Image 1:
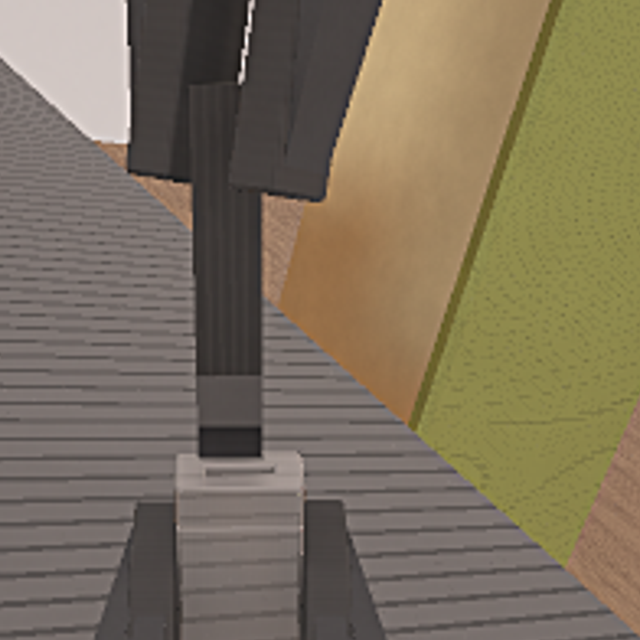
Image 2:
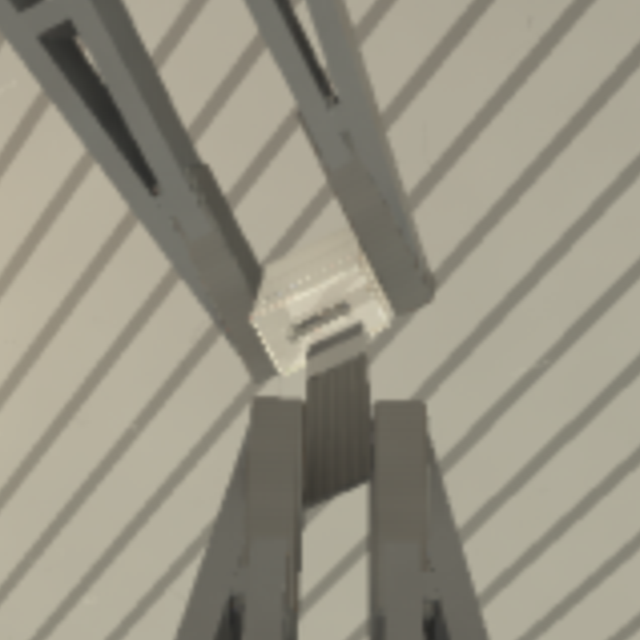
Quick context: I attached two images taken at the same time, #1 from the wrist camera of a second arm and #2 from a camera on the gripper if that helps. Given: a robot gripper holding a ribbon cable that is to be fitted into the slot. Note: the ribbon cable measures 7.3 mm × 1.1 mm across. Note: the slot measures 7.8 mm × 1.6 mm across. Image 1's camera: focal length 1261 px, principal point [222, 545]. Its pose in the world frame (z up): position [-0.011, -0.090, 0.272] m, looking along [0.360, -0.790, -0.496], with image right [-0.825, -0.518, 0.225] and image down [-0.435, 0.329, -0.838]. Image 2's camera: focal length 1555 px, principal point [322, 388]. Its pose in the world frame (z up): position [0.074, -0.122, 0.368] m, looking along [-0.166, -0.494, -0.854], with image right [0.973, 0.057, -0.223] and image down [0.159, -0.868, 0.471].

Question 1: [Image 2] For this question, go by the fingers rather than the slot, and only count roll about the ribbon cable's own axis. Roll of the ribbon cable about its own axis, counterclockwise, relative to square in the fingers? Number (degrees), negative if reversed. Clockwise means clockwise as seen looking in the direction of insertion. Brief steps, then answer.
Across its tip, its midline runs from [309, 350] to [364, 324]
Square in the fingers, that would run from [305, 336] to [368, 338]
So it's rolled about 28° counterclockwise
Final answer: 28
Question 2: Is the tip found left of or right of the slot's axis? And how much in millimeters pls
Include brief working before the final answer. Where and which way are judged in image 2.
Tip at [337, 337], slot at [319, 322]
Gap along the axis ≈ 0.2 mm
Pushed straight in, it lands at [337, 336]
Its miss has a component of 19.1 px right
Scale that way ≈ 8.54 px/mm
Offset = 19.1 / 8.54 = 2.2 mm
Final answer: Right, 2.2 mm
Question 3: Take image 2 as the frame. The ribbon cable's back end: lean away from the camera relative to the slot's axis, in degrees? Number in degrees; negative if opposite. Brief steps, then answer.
Tip at [337, 337]
30 mm back along its center line: [337, 445]
If it were straight, that would be at [327, 430]
The difference has a component of 14.5 px farther from the camera
At about 9.31 px/mm, that's 14.5 / 9.31 = 1.6 mm
Its back end leans asin(1.6 / 30) = 3° that way, so its tip points closer to the camera
Final answer: 3
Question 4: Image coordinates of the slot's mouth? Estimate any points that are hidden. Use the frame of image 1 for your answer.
[239, 469]
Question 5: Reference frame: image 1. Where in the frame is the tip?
[230, 456]
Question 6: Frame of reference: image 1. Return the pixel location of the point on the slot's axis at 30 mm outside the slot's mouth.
[238, 206]
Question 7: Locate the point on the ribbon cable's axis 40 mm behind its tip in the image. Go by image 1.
[226, 87]
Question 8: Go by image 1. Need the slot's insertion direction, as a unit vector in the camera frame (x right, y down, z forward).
[0.01, 0.83, 0.55]
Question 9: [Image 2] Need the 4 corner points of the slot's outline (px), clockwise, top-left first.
[286, 330], [346, 302], [352, 314], [293, 342]
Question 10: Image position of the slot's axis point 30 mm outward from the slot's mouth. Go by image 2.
[306, 412]
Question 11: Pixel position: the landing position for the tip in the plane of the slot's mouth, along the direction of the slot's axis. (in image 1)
[230, 458]
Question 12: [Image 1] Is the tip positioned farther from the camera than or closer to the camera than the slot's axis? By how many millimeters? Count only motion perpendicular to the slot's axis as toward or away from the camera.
Farther, 2.5 mm
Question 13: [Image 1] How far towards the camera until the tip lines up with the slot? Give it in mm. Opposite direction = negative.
2.5
